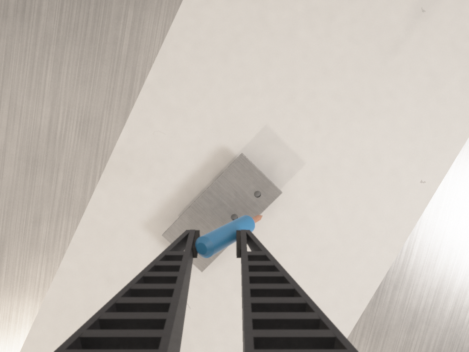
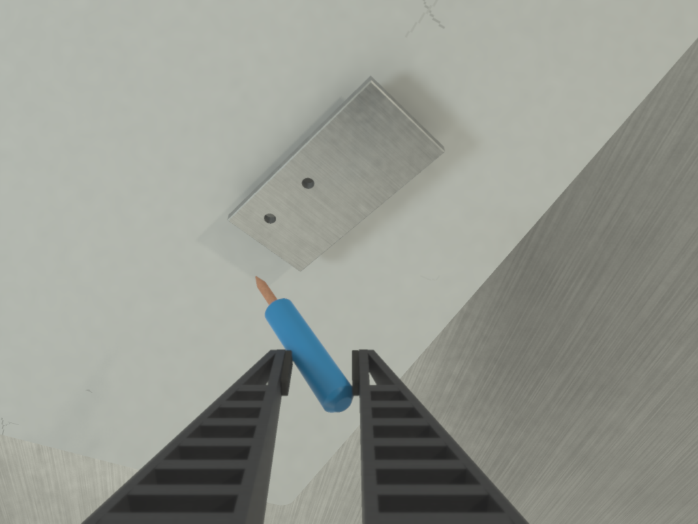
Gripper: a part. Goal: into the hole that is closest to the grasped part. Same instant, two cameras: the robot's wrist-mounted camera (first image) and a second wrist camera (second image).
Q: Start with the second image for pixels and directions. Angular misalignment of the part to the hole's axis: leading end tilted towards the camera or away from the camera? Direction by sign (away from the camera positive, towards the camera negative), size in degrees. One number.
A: +8
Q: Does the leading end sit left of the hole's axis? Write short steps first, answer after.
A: Leading end at (255, 276), hole at (270, 218)
Gap along the axis ≈ 37.4 mm
Pushed straight in, it lands at (268, 209)
Its miss has a component of 3.2 px left
Scale that way ≈ 2.77 px/mm
Offset = 3.2 / 2.77 = 1.2 mm
=> yes
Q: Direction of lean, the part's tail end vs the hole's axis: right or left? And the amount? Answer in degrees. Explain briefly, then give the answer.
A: Leading end at (255, 276)
50 mm back along its center line: (330, 386)
If it were straight, that would be at (231, 408)
The difference has a component of 94.5 px right
At about 3.98 px/mm, that's 94.5 / 3.98 = 23.7 mm
Its tail end leans asin(23.7 / 50) = 28° that way, so its leading end points left
=> 28 deg right
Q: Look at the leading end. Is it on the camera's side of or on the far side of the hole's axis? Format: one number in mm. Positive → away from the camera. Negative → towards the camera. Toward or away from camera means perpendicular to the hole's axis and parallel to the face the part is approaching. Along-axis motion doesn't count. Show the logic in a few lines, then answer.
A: Leading end at (255, 276), hole at (270, 218)
Gap along the axis ≈ 37.4 mm
Pushed straight in, it lands at (268, 209)
Its miss has a component of 8.9 px towards the camera
Scale that way ≈ 2.25 px/mm
Offset = 8.9 / 2.25 = 4.0 mm
=> -4.0
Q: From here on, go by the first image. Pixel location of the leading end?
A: (262, 215)
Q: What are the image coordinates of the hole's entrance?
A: (257, 194)
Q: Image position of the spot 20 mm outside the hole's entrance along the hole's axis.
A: (259, 201)
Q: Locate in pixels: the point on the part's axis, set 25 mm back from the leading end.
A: (239, 228)
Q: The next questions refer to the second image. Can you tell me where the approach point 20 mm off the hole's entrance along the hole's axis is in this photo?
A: (263, 252)
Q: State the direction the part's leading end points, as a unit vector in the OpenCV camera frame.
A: [-0.49, -0.54, 0.68]
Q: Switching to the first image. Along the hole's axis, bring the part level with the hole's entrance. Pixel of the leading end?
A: (257, 200)
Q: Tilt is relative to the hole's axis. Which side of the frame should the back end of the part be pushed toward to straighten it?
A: Right
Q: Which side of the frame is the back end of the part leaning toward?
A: Left
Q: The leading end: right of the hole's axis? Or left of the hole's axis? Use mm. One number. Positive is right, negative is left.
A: +0.2
